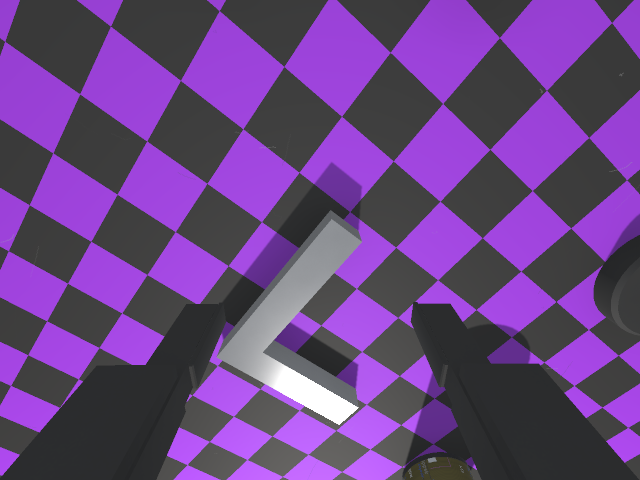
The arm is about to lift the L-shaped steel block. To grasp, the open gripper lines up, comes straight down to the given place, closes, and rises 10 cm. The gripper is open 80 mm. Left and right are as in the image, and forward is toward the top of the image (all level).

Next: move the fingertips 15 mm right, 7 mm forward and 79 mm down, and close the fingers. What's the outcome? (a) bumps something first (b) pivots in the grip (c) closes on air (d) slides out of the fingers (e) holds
c
